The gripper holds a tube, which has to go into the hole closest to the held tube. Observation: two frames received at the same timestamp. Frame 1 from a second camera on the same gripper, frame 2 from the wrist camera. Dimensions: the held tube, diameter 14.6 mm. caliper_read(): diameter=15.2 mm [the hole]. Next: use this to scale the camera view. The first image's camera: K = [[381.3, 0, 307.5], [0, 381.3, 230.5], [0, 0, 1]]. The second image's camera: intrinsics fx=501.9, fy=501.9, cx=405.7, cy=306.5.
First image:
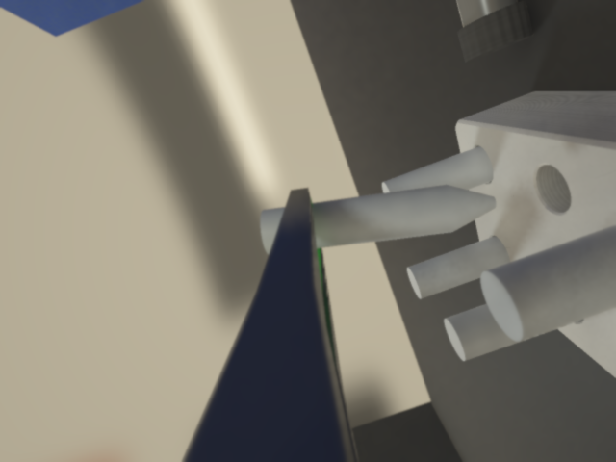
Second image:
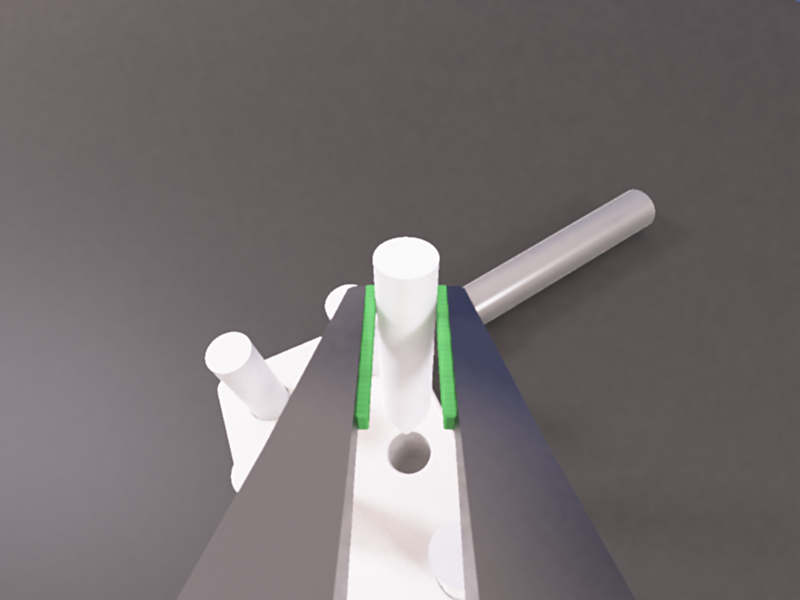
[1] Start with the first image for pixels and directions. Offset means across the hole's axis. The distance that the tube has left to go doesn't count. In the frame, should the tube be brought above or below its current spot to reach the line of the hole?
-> Below

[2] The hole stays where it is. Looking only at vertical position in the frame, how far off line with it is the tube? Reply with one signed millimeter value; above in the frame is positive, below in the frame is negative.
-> +2 mm

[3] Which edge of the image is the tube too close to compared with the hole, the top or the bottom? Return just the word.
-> top

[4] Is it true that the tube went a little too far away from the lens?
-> Yes

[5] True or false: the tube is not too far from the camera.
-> False

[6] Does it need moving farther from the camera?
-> No.

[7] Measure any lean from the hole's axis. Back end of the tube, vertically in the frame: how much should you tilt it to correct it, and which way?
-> 13°, down

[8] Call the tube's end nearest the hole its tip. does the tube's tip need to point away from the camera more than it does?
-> yes
